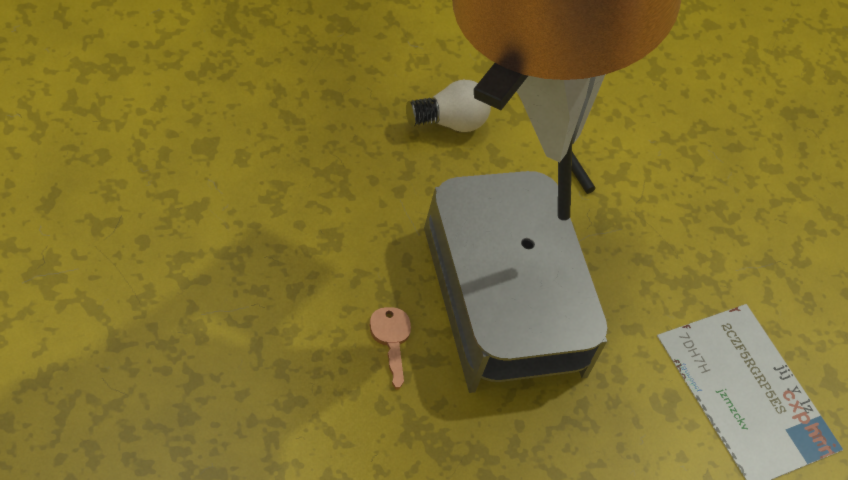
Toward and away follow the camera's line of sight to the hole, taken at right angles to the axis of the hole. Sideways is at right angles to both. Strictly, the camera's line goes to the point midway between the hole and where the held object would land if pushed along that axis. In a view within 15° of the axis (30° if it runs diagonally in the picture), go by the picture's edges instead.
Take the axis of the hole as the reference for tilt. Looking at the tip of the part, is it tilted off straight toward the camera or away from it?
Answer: Away
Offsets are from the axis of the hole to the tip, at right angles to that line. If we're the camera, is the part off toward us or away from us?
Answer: toward us
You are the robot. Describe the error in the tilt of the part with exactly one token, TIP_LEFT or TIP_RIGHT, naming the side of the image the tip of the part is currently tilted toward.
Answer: TIP_RIGHT
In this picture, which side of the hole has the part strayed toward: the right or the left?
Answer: It has strayed toward the right.
